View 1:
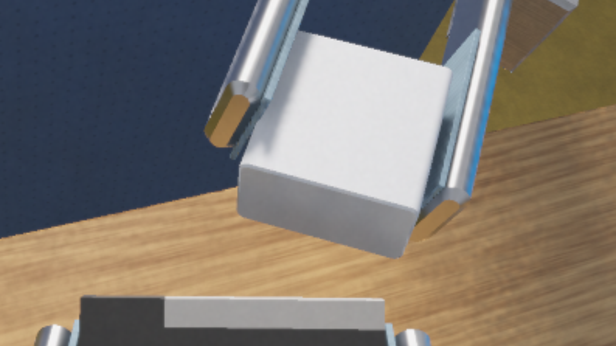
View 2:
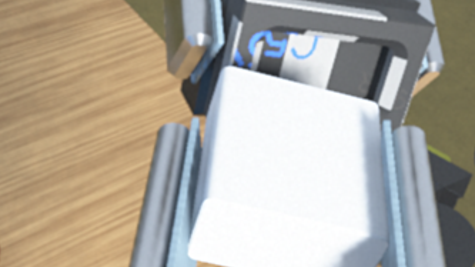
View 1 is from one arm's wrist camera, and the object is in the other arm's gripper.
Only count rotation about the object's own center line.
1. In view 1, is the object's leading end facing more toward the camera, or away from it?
toward
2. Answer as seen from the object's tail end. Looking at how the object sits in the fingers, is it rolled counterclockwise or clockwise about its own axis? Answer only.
clockwise
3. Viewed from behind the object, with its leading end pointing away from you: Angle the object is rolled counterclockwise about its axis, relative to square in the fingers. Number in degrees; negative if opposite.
-17.3
